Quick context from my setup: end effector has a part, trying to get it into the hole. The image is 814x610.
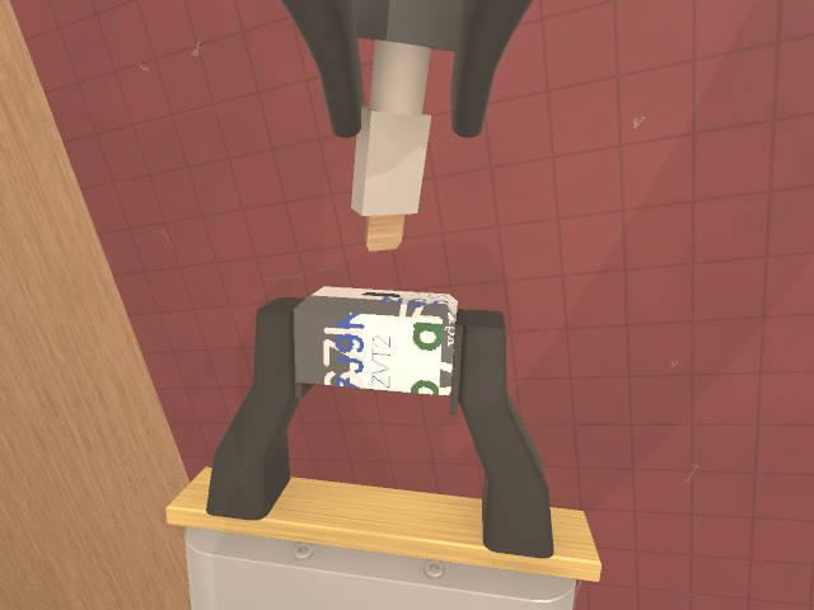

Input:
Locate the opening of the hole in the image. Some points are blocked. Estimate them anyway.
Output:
(381, 294)
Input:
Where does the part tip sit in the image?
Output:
(380, 248)
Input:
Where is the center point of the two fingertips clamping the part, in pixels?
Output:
(407, 111)
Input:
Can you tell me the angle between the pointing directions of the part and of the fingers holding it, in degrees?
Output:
44°
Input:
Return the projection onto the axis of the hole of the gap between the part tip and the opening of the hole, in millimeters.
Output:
11 mm
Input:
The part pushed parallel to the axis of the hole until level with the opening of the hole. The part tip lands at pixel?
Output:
(379, 291)
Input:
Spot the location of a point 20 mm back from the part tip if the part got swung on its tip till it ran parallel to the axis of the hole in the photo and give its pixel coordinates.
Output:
(381, 163)
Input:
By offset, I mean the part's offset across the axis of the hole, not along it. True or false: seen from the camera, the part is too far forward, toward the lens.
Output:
False
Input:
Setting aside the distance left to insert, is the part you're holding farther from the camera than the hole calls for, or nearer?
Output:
Farther
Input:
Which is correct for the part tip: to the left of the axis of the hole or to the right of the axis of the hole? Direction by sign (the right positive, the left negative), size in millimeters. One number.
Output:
-1
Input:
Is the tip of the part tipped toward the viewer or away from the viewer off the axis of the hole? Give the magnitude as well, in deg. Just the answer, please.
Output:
away, 14°
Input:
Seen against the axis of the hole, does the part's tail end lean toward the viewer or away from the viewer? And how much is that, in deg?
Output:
toward, 14°
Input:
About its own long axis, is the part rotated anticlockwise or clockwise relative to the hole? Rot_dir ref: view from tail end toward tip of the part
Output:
anticlockwise
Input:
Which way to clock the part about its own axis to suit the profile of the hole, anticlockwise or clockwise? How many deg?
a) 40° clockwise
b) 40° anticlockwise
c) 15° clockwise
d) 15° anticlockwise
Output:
a
